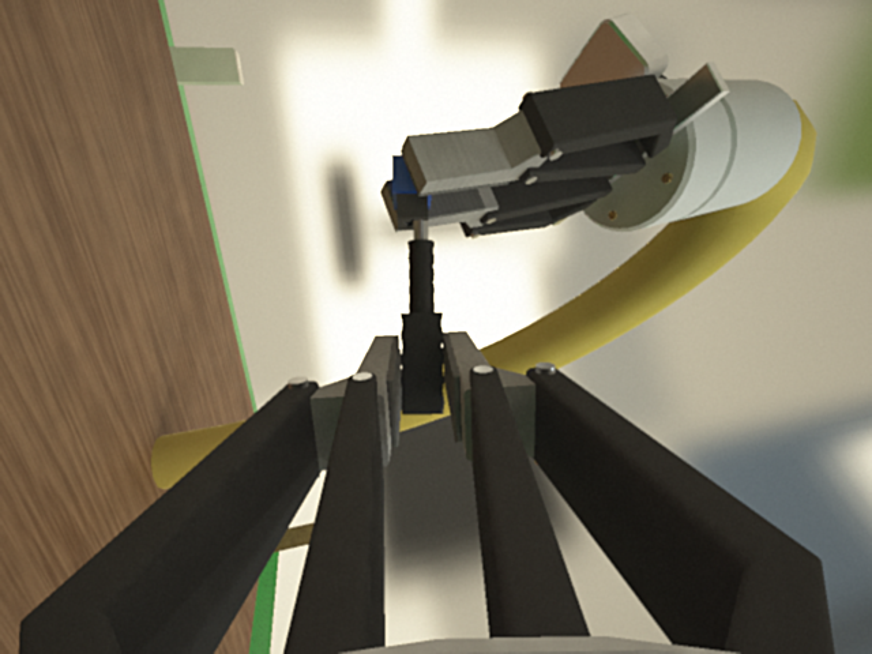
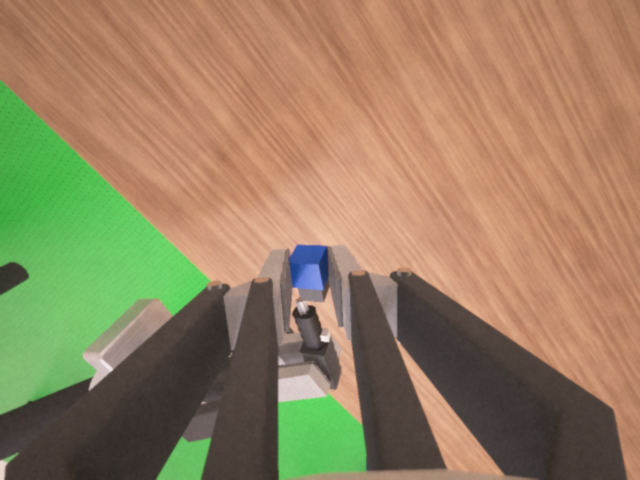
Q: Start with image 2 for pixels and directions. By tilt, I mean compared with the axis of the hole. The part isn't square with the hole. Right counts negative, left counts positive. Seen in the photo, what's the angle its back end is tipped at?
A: -5°
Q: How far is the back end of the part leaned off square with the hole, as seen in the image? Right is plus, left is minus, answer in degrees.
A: 5°
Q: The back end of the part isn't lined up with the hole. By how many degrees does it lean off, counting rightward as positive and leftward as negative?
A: +5°
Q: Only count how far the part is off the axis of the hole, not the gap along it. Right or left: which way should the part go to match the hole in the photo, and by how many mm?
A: Right, 8.3 mm
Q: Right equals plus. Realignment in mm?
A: 8.3 mm
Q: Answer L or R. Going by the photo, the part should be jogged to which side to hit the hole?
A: R
